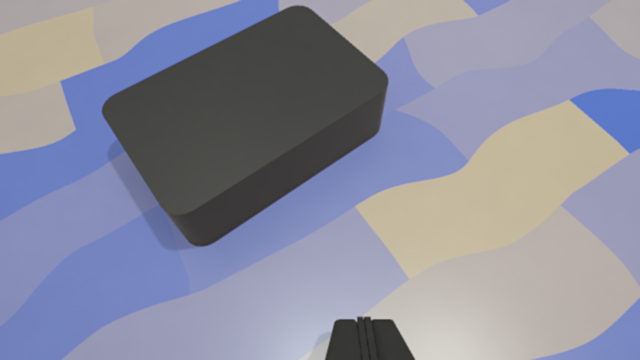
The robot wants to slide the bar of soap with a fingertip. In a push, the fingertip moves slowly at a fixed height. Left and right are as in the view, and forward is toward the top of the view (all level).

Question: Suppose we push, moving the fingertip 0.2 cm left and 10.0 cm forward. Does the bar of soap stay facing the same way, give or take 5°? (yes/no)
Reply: no

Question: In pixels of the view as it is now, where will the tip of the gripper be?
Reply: (344, 60)

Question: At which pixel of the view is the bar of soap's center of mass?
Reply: (253, 116)
